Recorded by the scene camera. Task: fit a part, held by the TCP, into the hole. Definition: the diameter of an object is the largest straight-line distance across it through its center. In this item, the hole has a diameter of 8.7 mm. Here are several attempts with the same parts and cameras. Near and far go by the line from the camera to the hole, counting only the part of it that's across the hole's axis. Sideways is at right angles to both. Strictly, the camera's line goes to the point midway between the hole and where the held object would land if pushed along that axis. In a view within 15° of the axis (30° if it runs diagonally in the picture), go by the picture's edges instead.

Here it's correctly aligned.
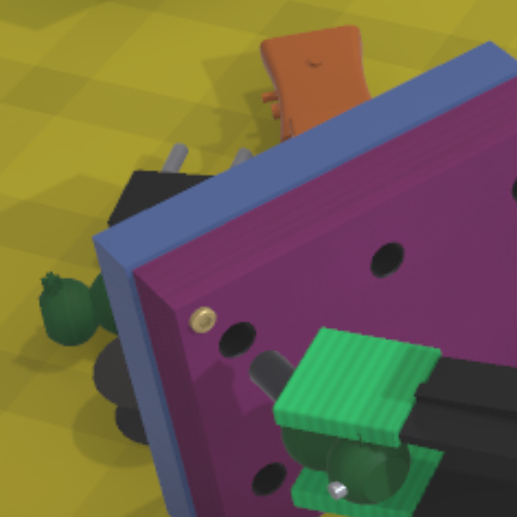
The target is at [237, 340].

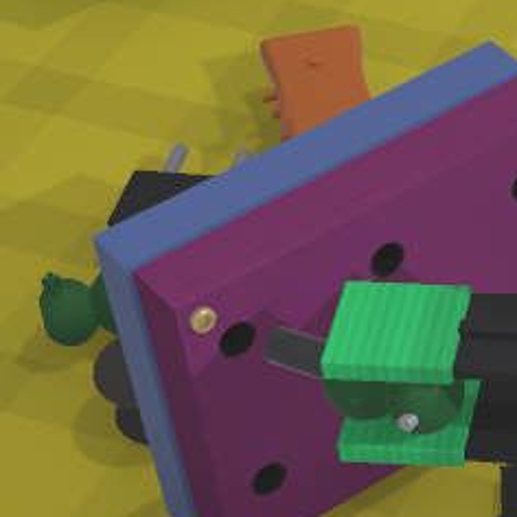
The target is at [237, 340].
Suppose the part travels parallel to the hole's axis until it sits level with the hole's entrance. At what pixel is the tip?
[252, 323]

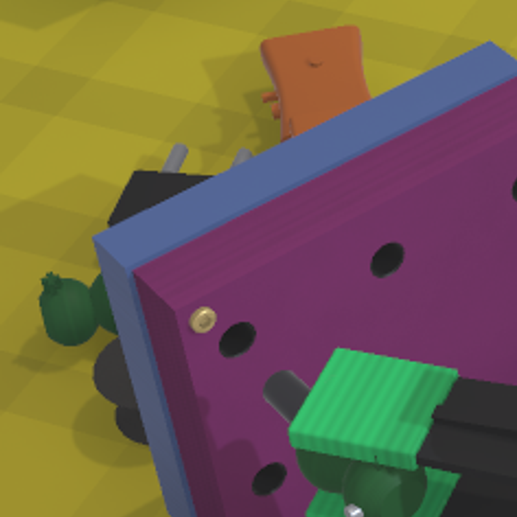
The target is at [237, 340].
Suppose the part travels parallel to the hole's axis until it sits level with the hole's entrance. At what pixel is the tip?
[228, 338]

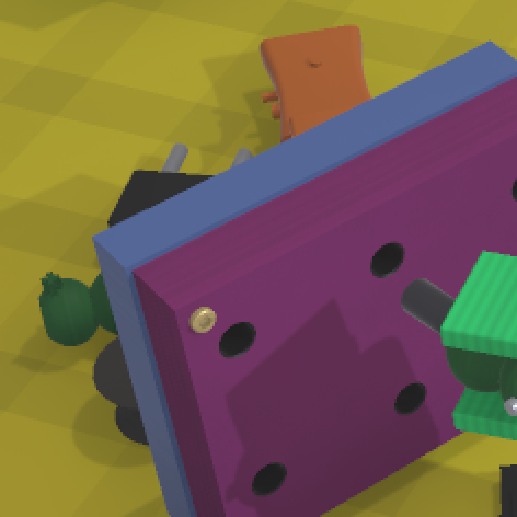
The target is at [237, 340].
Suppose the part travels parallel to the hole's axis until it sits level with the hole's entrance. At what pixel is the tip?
[357, 245]

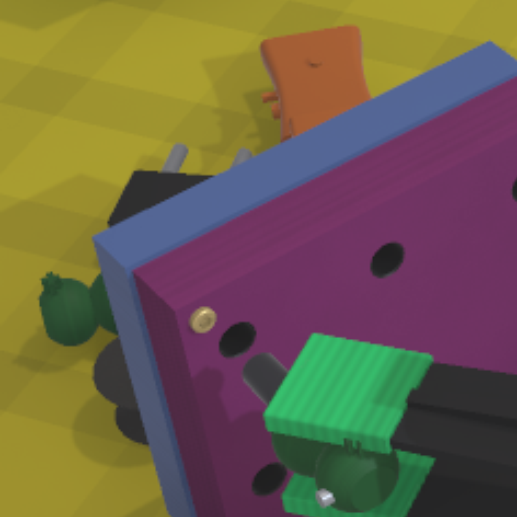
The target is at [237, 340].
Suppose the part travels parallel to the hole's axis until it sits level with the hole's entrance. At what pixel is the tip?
[228, 340]

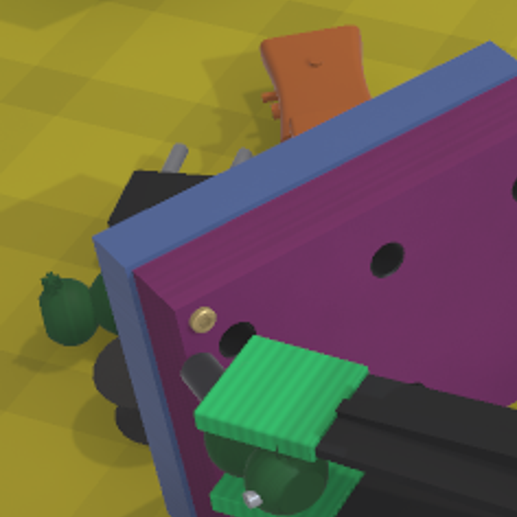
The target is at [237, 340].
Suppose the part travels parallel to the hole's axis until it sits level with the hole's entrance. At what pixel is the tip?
[196, 366]

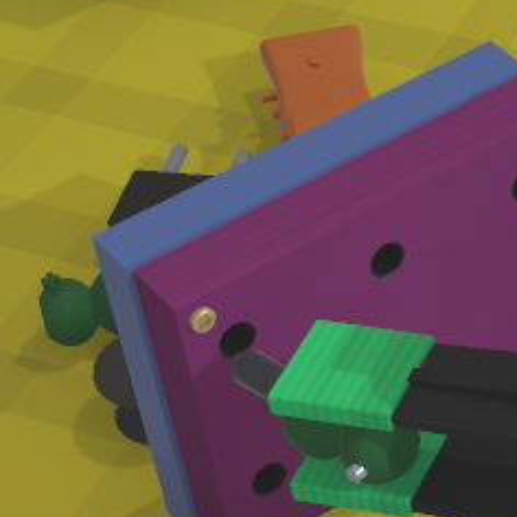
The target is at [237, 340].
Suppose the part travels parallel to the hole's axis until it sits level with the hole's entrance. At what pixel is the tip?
[224, 345]

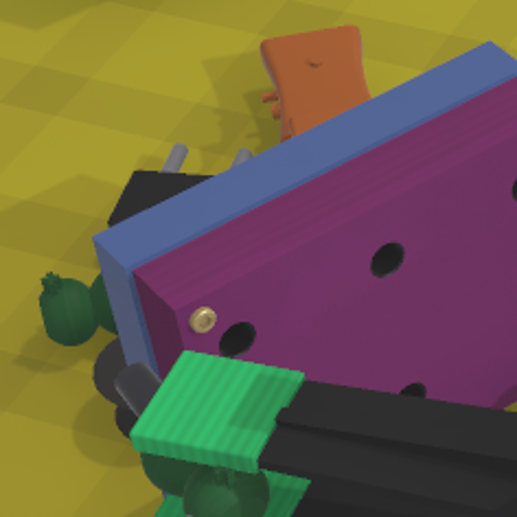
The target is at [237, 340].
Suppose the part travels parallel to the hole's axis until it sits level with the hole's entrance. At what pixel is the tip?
[128, 373]
